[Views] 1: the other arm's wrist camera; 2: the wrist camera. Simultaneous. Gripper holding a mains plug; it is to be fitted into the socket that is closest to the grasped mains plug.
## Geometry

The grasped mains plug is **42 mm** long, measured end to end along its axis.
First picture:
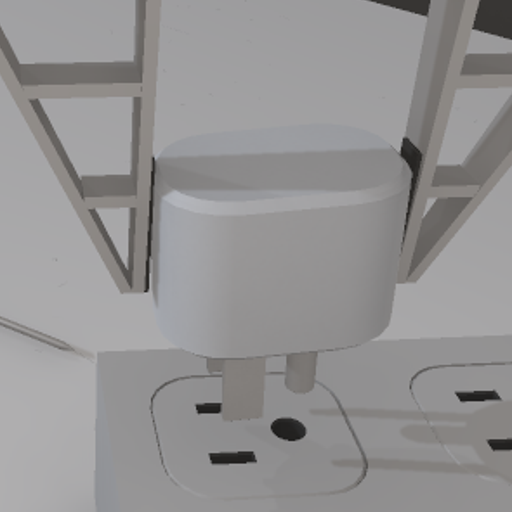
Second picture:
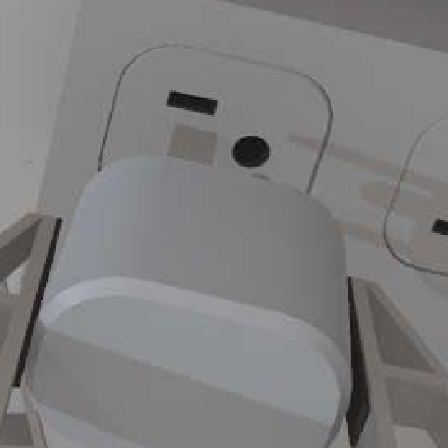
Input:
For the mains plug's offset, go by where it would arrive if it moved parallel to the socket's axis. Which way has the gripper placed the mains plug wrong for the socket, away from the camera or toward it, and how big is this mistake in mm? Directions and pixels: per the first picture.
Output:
Away from the camera, 1 mm.

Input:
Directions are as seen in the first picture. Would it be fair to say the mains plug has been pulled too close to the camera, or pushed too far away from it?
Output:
pushed

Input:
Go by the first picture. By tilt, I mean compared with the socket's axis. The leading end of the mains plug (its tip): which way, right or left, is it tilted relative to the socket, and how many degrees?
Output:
Right, 4°

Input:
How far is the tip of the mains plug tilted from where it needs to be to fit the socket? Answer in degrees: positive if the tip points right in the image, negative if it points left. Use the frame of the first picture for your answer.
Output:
+4°

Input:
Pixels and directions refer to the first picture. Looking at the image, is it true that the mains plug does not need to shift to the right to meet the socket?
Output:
Yes

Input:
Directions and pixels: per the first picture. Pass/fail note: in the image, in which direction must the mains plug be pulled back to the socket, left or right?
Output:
Left

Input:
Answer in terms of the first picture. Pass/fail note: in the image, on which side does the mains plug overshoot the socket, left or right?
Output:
Right
